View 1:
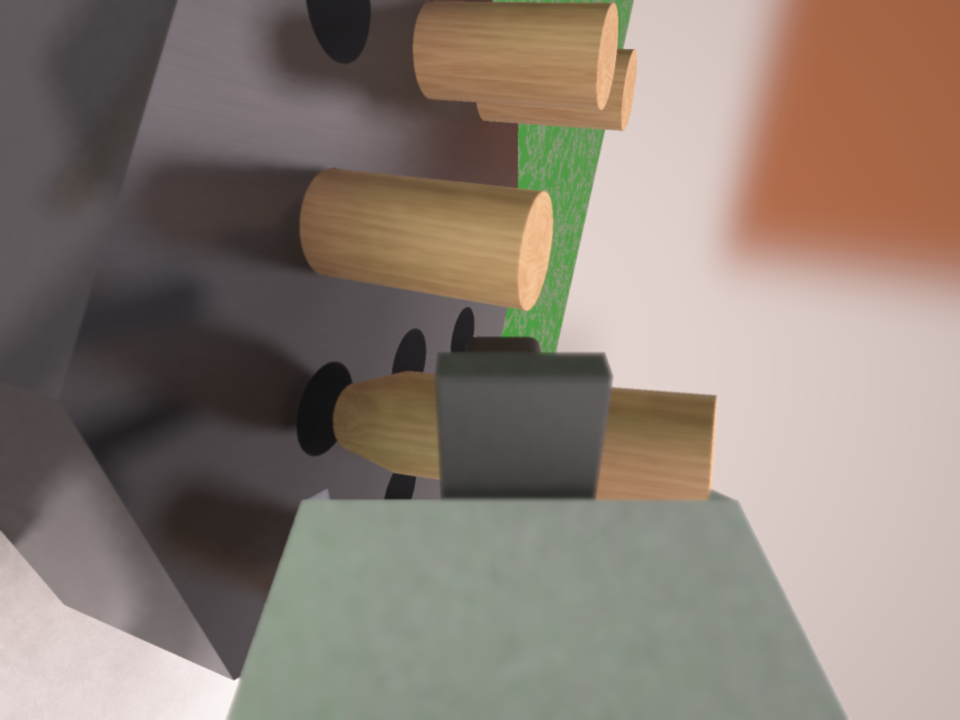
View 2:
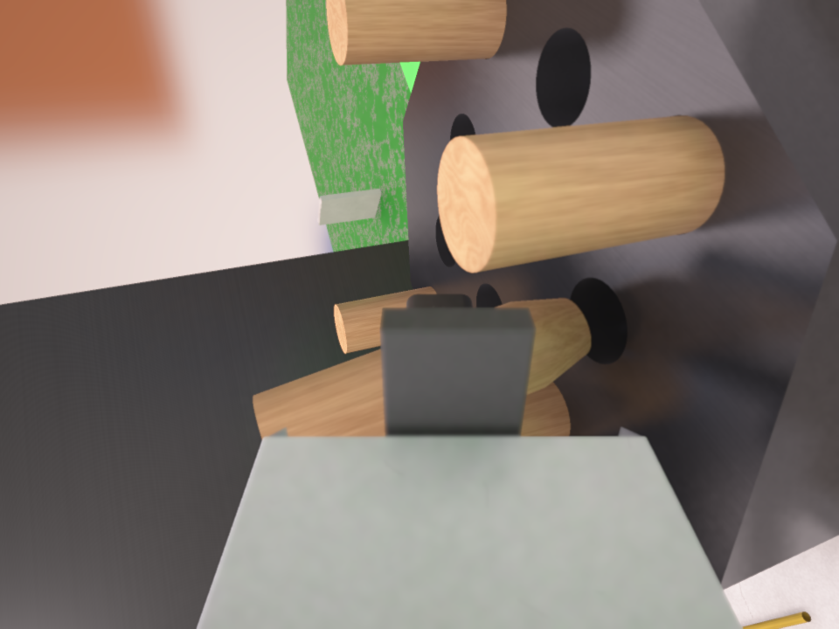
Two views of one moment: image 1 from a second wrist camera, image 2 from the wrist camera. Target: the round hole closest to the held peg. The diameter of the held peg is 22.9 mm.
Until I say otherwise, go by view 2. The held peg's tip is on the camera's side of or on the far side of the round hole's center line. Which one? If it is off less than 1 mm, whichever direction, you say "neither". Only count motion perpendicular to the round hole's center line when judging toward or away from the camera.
neither
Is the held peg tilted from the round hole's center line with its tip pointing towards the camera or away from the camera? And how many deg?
6° towards
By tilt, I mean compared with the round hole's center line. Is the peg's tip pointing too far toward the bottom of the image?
No
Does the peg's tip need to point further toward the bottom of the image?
Yes
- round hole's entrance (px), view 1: (326, 408)
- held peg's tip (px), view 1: (353, 416)
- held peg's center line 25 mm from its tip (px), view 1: (449, 427)
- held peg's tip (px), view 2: (571, 326)
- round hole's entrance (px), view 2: (595, 321)
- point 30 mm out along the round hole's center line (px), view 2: (494, 345)
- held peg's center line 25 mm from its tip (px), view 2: (485, 360)
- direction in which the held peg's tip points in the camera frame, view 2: [0.92, -0.33, 0.22]
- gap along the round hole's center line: 8 mm
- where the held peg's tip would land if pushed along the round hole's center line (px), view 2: (596, 321)
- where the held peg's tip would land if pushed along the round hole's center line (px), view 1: (326, 409)
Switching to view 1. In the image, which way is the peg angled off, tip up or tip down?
Tip down
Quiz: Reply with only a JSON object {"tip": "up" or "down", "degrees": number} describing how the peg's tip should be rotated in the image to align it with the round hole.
{"tip": "up", "degrees": 6}
